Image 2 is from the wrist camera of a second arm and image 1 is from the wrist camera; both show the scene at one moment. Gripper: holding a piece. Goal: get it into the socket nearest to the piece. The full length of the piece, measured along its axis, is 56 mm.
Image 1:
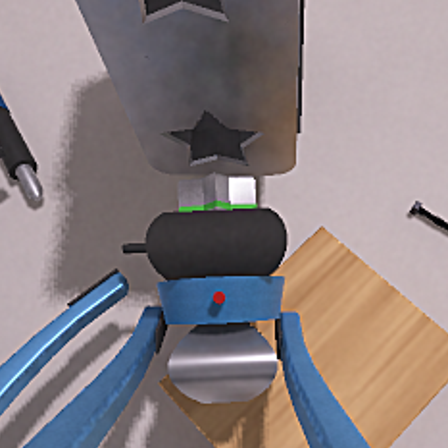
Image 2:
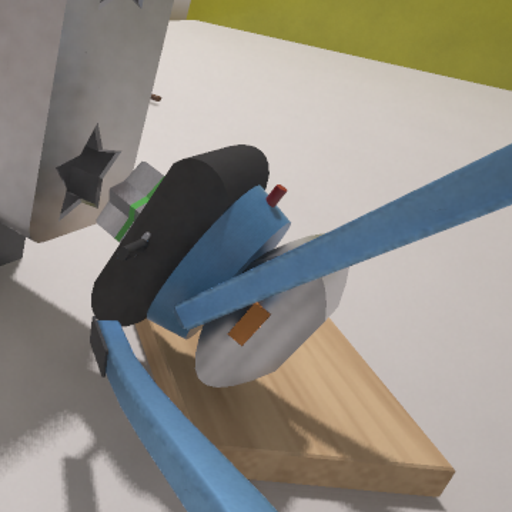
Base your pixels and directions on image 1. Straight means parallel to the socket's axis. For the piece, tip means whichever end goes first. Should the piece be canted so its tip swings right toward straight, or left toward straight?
Right
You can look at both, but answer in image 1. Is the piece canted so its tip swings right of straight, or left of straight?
Left
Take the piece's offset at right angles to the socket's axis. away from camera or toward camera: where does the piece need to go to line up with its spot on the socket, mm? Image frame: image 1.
toward camera, 0.8 mm
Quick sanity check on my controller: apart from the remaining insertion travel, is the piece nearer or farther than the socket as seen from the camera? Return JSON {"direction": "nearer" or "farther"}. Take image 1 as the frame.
{"direction": "farther"}
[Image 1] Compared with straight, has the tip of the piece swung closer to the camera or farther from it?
closer
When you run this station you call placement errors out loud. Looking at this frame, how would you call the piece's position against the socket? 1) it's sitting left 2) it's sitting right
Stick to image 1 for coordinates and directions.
2
